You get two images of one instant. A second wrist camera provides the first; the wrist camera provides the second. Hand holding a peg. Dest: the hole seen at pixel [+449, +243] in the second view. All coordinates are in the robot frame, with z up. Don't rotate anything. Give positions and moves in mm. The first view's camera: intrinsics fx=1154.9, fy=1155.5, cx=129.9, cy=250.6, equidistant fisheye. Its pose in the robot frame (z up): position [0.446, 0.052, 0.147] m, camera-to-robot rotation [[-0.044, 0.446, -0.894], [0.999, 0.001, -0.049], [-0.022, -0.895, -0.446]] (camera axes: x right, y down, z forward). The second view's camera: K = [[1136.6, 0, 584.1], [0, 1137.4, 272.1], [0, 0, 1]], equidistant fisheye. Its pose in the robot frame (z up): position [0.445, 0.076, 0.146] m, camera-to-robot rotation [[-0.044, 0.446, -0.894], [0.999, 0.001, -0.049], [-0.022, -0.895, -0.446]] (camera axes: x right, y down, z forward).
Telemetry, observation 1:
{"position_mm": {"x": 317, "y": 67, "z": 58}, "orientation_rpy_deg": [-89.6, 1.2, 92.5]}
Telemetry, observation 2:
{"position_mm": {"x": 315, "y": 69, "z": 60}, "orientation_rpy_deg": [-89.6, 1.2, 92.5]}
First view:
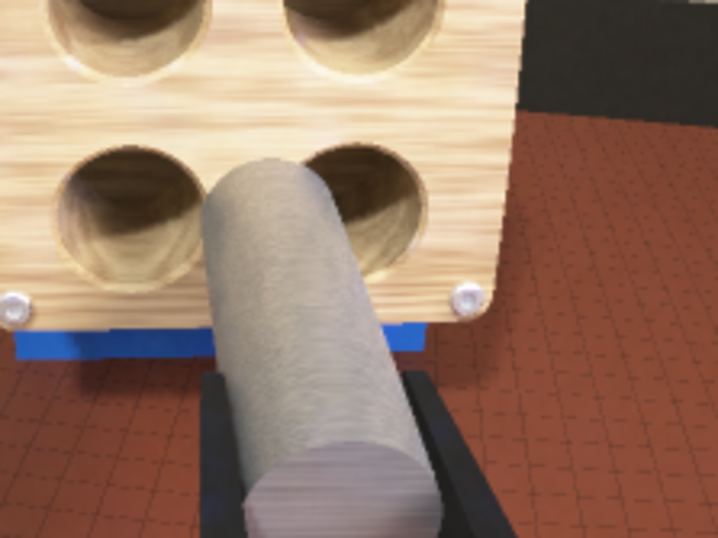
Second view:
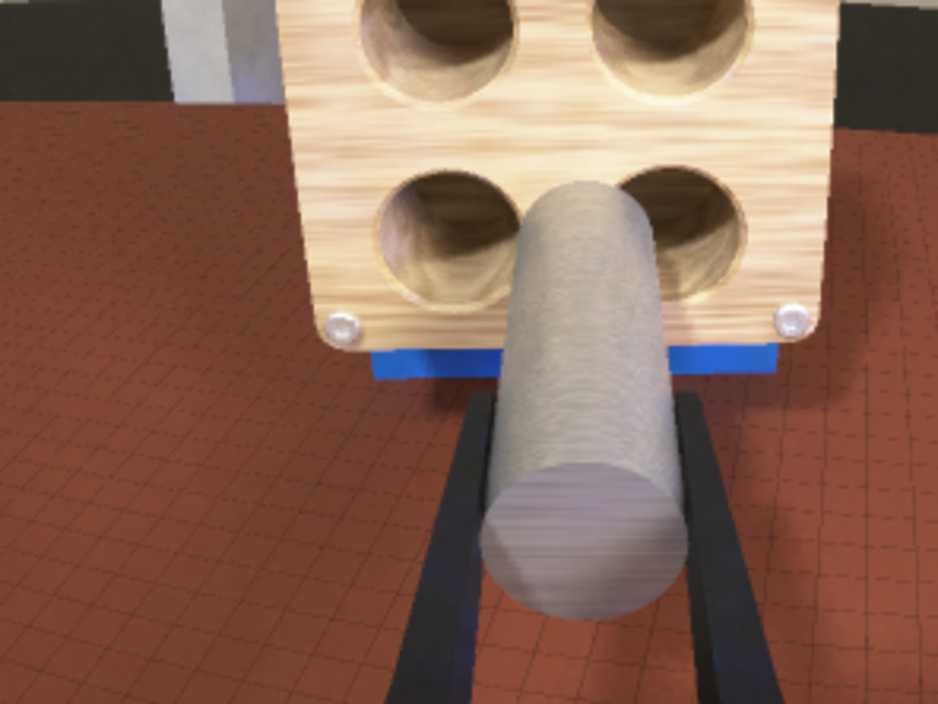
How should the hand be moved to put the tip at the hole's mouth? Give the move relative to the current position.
{"x": 1, "y": -25, "z": 0}
